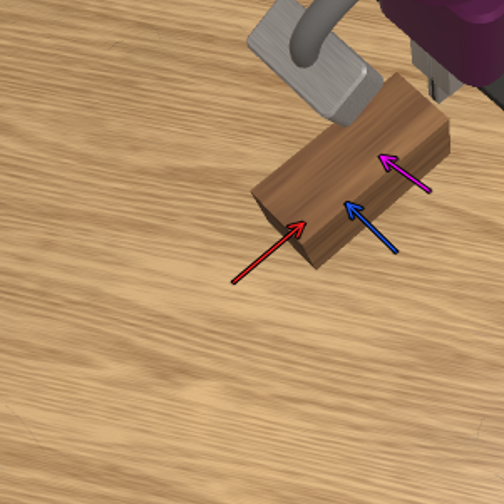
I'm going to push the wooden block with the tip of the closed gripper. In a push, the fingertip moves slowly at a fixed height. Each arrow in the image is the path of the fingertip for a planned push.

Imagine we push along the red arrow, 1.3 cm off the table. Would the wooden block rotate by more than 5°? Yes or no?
No
